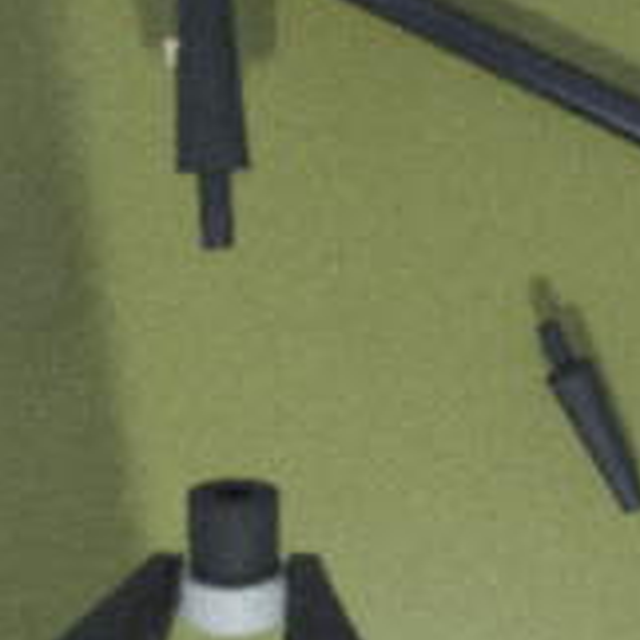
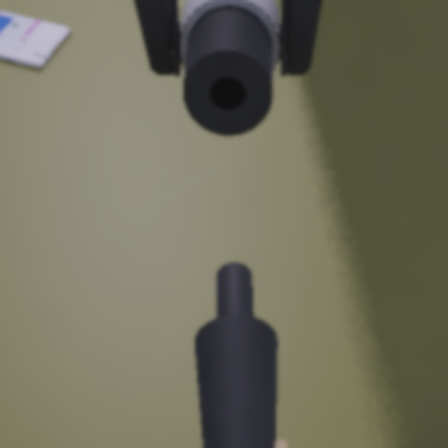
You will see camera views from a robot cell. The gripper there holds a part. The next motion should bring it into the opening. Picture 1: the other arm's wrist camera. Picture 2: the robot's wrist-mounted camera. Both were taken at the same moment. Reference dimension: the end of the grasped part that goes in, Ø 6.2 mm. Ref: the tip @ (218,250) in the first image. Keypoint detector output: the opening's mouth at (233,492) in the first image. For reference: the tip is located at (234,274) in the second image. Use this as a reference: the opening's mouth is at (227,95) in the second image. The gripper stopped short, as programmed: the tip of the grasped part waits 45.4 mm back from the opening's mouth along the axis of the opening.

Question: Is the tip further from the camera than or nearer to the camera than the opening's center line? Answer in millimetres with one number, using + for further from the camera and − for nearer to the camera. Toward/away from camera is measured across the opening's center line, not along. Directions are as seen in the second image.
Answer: 3.2
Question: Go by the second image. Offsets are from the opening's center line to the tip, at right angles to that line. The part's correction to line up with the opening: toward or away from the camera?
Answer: Toward
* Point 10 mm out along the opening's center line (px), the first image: (232,441)
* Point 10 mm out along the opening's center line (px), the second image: (226,127)
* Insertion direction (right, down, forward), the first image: [0.00, 0.98, 0.21]
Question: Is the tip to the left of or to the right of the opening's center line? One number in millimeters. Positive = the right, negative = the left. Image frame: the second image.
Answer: 2.4
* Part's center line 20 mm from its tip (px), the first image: (211,138)
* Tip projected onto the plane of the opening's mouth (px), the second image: (239,111)
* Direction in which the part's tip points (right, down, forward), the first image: [0.05, 0.99, 0.12]
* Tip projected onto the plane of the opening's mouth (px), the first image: (223,486)
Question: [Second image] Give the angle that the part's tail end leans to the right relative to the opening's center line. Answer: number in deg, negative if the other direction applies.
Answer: 3
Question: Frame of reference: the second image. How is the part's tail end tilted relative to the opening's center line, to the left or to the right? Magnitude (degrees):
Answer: Right, 3°
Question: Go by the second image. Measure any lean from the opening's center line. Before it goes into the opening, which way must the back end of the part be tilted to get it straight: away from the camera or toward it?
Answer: The back end must be tilted 5° toward the camera.
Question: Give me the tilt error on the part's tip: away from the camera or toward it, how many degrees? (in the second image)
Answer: Toward the camera, 5°
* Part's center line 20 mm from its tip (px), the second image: (237,371)
